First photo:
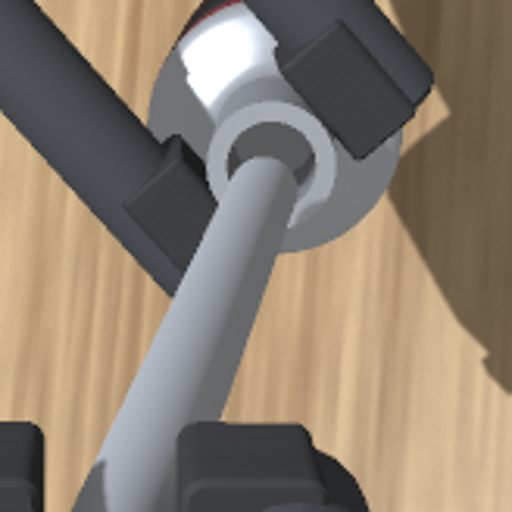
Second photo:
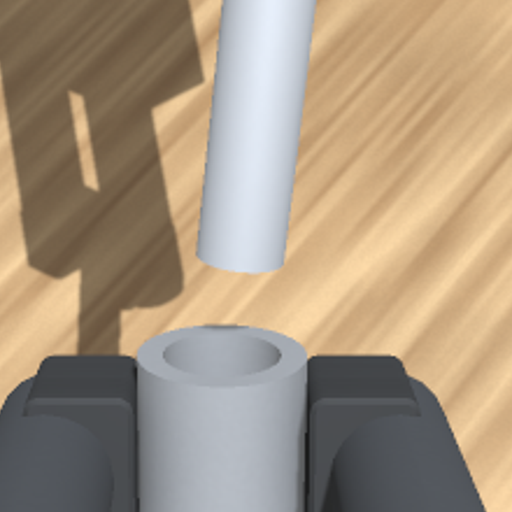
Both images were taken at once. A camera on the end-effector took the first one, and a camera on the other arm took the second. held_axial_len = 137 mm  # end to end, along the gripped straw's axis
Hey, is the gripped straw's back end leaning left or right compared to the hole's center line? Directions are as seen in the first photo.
left
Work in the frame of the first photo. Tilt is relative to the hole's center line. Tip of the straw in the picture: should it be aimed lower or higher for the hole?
lower
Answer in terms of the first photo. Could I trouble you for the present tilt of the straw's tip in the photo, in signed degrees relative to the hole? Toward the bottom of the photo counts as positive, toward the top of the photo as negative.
-4°
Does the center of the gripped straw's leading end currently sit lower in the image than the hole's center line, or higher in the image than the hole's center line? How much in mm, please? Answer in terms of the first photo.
lower, 2 mm
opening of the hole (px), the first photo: [271, 166]
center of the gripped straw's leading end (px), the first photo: [263, 190]
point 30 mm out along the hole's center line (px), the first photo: [268, 203]
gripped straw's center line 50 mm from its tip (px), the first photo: [220, 294]
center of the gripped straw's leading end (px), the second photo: [240, 258]
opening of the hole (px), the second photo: [222, 354]
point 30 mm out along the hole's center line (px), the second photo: [223, 51]
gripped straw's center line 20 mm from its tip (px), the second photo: [263, 53]
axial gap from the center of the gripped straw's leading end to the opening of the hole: 10 mm
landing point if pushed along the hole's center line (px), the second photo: [239, 351]
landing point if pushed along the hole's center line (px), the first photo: [265, 178]
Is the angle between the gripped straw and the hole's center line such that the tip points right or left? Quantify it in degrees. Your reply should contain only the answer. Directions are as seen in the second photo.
left, 6°
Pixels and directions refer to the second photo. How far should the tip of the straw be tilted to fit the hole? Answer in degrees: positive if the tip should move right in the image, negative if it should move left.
+6°
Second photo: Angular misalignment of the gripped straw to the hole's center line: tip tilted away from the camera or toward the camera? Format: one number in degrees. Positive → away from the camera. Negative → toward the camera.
0
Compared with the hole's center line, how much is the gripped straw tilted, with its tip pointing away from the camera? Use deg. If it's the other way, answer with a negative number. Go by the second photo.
0
